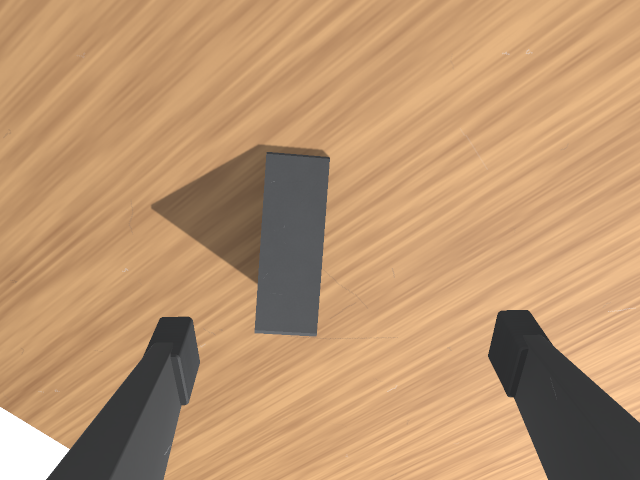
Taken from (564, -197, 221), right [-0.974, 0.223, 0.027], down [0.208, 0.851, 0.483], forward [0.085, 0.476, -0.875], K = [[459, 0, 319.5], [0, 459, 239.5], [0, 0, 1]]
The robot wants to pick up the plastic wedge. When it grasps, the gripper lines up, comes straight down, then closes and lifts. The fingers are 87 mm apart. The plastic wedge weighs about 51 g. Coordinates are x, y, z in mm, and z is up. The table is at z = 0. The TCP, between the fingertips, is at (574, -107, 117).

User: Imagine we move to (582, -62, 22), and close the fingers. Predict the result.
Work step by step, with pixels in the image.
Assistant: Open fingertips: (249, 285) and (415, 282)
Their height above the table: 22 mm
Way in: clear.
The fingers overlap it by 15 mm from their tips.
Width at the pads: 32 mm
Once gripped, the pads press on it about 5° from head-on.
Weight: about 51 g
Center of mass: (290, 258), 11 mm horizontally from the middle of where it's gripped
The pads can hold that.
Answer: It's held firmly, and lifts cleanly.

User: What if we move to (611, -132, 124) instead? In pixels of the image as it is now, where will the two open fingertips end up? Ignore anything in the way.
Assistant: (20, 314) and (354, 308)

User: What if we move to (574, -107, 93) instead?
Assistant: (211, 293) and (467, 288)

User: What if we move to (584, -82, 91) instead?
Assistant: (209, 348) and (443, 343)
